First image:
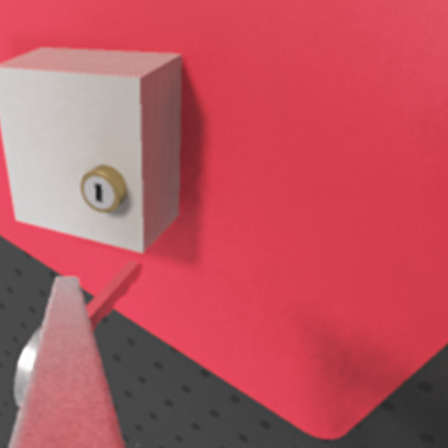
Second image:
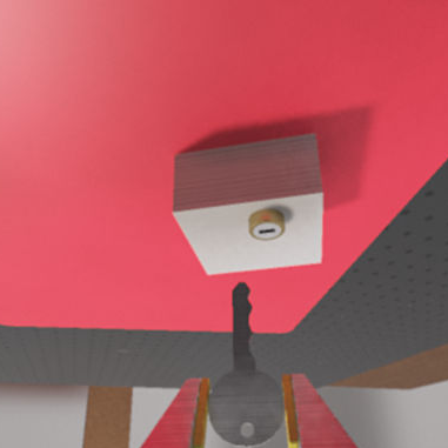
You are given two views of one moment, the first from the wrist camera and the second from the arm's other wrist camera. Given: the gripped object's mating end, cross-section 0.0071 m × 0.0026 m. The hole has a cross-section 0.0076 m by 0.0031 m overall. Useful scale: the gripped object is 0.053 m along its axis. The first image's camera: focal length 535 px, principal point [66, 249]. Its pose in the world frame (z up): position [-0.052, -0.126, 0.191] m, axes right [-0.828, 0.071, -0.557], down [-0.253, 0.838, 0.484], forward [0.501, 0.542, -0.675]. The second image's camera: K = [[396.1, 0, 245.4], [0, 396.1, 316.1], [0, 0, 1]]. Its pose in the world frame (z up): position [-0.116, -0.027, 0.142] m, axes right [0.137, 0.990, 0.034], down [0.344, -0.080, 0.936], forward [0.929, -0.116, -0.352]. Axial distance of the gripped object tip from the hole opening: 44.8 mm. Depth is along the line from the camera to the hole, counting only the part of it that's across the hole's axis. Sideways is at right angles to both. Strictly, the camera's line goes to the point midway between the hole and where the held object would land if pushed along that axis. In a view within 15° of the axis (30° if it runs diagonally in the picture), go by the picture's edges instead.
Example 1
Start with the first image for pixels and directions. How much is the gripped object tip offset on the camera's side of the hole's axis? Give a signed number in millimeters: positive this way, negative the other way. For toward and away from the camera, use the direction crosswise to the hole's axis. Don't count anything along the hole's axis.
31.6

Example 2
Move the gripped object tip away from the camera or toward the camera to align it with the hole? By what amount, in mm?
31.6 mm away
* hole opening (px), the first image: [98, 192]
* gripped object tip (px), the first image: [138, 266]
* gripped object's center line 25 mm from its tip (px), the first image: [90, 319]
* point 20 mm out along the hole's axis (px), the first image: [69, 216]
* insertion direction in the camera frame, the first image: [0.56, -0.48, 0.68]
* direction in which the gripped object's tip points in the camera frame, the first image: [0.54, -0.49, 0.68]
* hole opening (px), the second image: [267, 231]
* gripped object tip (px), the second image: [242, 283]
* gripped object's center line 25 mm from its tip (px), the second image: [244, 354]
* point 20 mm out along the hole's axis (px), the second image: [269, 269]
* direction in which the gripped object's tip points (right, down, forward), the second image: [-0.04, -0.93, 0.37]
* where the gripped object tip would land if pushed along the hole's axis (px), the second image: [238, 175]
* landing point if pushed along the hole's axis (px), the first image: [202, 197]

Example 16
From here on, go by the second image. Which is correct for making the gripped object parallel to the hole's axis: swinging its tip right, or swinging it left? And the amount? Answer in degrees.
0.1 degrees right
